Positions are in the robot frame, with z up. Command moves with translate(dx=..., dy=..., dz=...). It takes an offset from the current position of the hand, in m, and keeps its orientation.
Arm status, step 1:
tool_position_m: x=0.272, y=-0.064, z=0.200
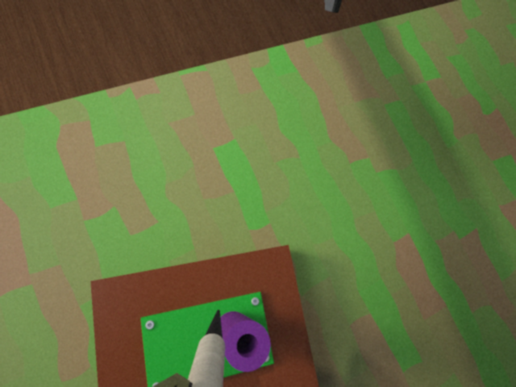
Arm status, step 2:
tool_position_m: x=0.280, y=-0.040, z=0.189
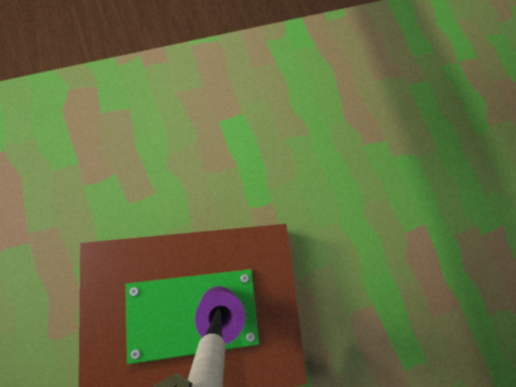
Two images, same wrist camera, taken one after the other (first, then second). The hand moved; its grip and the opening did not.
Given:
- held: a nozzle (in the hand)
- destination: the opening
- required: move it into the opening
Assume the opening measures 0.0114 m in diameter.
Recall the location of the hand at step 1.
x=0.272, y=-0.064, z=0.200
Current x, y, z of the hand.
x=0.280, y=-0.040, z=0.189
